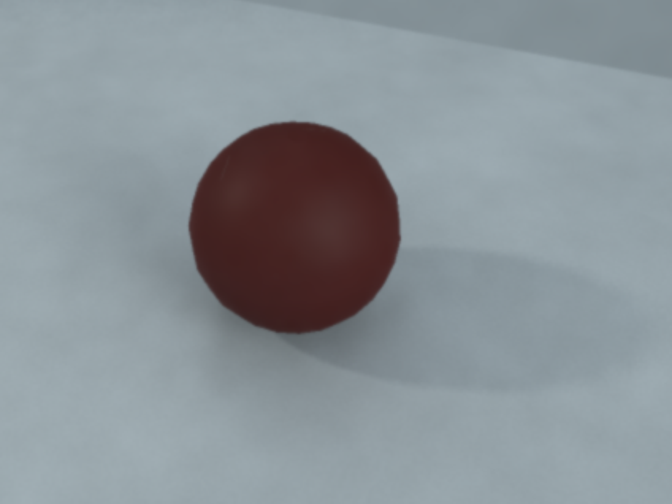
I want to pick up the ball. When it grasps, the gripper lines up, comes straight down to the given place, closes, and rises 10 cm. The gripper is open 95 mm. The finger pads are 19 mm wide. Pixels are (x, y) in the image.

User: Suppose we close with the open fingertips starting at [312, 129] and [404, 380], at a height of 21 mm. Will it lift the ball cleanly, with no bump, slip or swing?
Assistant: Yes.
